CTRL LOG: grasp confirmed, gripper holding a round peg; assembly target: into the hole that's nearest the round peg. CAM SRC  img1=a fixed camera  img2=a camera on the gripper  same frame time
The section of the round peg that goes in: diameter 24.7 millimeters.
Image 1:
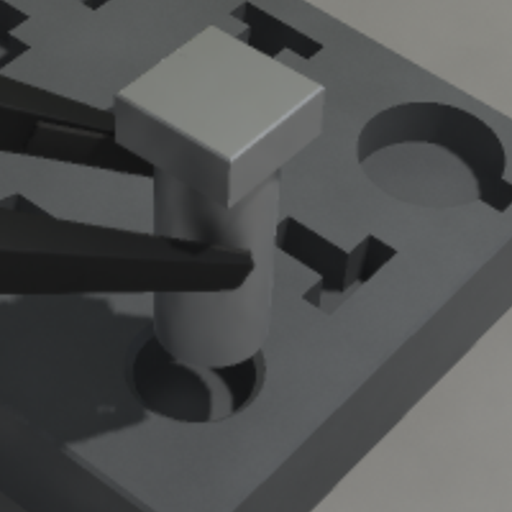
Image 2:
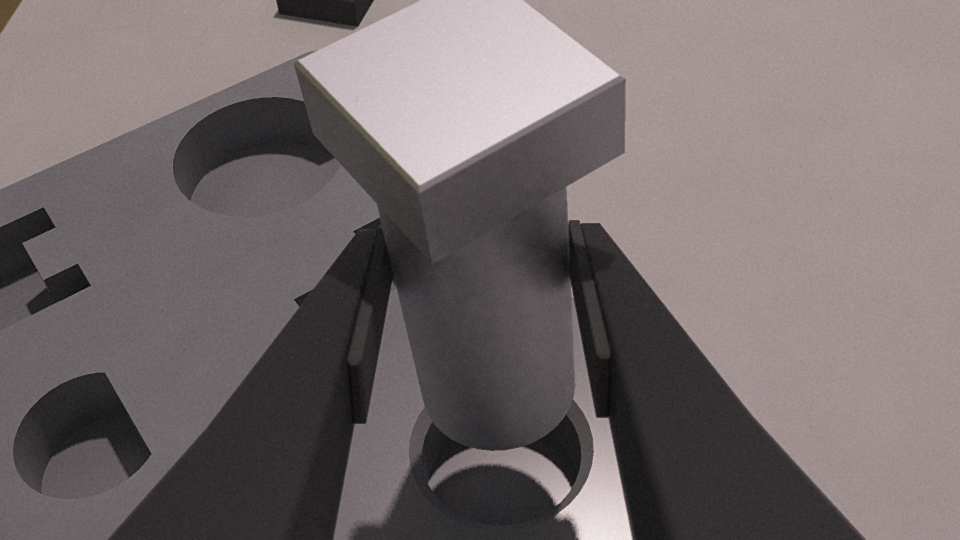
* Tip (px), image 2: [498, 383]
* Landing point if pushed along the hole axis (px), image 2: [500, 430]
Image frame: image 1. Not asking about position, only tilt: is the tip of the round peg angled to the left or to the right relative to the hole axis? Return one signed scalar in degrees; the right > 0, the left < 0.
1
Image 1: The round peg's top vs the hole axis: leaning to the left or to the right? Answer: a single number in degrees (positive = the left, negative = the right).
1
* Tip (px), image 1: [211, 323]
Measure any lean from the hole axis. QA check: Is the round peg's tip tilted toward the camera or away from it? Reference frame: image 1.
The tip is tilted 3° toward the camera.
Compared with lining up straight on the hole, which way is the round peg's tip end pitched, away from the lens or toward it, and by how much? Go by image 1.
Toward the lens, 3°
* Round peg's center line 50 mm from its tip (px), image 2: [467, 160]
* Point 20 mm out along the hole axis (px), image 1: [197, 307]
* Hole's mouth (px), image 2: [501, 446]
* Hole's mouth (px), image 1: [194, 367]
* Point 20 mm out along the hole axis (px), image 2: [497, 378]
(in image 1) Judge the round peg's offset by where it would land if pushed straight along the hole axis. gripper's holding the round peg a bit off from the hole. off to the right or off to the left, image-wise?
to the right
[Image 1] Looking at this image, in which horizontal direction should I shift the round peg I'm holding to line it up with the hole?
To the left.
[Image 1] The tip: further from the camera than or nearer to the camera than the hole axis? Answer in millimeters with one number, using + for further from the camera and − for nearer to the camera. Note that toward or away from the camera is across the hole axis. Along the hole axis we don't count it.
1
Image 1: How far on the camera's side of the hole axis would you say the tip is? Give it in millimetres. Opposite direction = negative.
-1
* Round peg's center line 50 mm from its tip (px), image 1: [217, 148]
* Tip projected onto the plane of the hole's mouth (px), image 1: [208, 364]
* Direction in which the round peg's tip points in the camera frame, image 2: [0.09, 0.64, 0.76]
